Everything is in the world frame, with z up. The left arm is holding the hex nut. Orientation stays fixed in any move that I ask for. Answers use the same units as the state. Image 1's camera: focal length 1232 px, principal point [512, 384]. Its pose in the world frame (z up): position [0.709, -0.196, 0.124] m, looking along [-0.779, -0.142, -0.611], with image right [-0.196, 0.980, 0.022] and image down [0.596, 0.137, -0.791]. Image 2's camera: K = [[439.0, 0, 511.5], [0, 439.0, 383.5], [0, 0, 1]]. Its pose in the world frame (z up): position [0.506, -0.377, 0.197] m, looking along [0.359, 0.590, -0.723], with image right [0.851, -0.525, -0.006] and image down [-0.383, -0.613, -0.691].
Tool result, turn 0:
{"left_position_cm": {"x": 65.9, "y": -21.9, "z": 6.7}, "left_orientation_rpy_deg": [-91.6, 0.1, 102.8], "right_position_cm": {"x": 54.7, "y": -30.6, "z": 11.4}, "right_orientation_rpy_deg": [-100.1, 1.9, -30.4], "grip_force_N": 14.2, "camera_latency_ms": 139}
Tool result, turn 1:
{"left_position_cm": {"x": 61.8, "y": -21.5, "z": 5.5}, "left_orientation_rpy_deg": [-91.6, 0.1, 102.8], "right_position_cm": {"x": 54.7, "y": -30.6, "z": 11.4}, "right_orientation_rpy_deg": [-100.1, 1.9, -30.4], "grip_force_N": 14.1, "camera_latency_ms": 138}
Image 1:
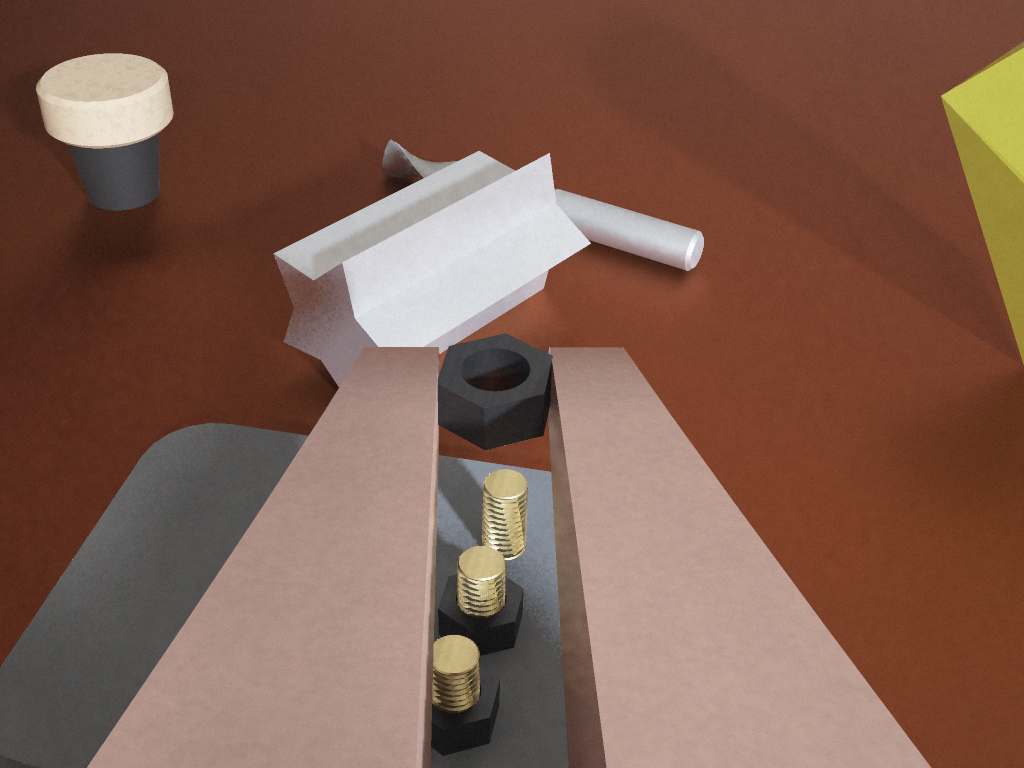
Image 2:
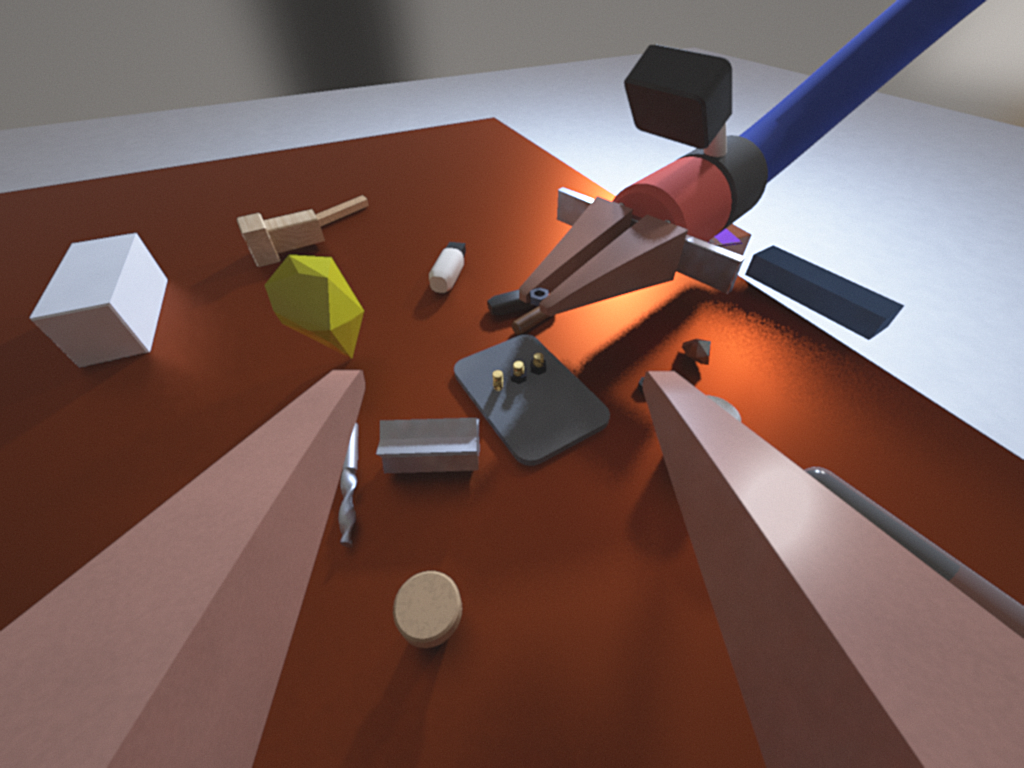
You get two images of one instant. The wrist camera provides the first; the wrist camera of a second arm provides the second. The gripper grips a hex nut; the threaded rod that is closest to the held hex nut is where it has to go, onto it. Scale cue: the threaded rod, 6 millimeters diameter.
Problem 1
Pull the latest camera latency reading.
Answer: 138 ms

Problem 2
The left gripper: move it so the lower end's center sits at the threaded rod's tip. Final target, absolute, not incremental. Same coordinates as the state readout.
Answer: {"x": 61.6, "y": -22.0, "z": 1.8}
